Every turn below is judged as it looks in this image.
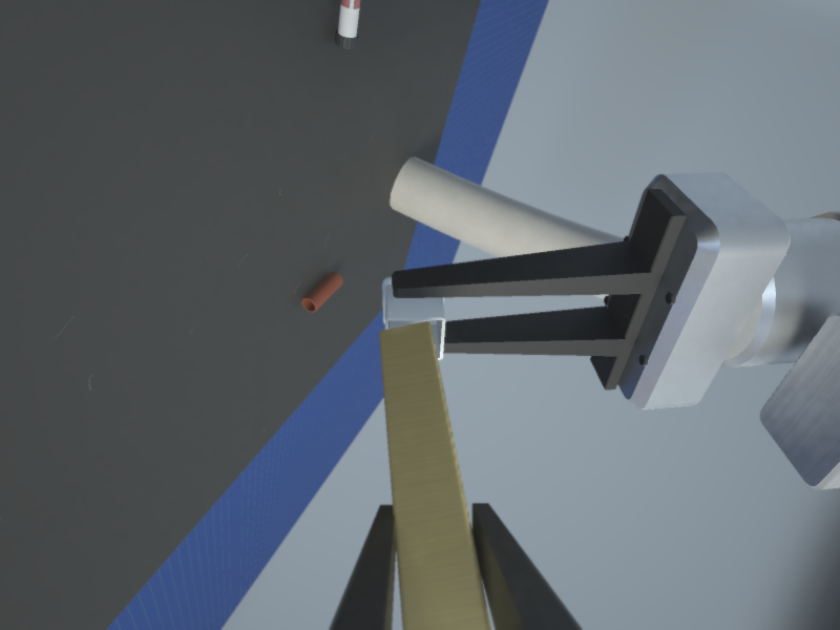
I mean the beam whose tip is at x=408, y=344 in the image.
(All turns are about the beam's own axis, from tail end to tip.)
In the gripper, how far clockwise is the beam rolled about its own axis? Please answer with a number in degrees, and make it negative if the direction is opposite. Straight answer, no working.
-10
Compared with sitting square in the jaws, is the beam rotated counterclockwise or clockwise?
counterclockwise
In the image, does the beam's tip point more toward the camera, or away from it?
away
